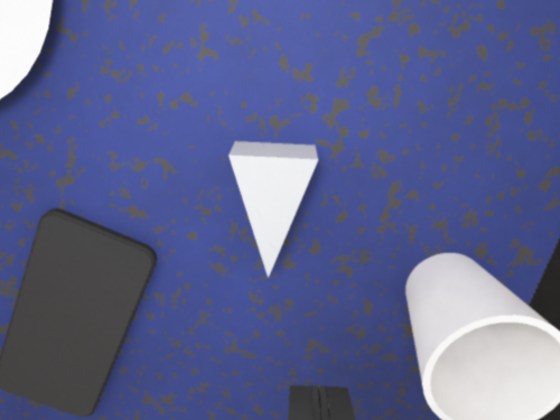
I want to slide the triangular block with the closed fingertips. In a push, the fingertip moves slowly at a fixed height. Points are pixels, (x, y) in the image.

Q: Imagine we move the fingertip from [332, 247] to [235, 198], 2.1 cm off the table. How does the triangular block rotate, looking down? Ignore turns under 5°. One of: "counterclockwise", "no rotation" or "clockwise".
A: clockwise
